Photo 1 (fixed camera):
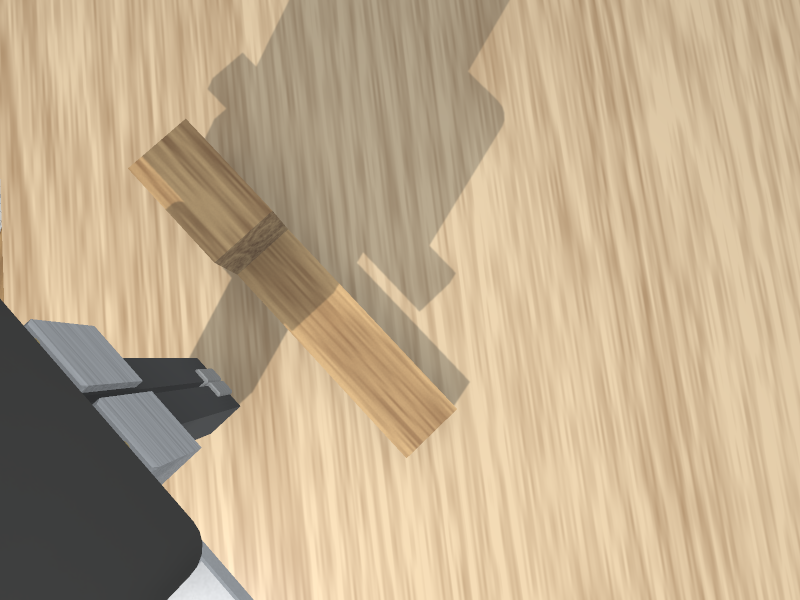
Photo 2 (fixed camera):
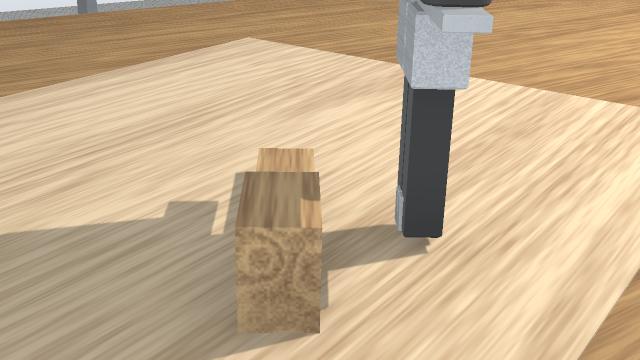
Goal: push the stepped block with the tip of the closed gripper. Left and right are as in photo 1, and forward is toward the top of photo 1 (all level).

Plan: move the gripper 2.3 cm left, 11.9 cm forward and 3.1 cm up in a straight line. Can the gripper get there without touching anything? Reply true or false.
false
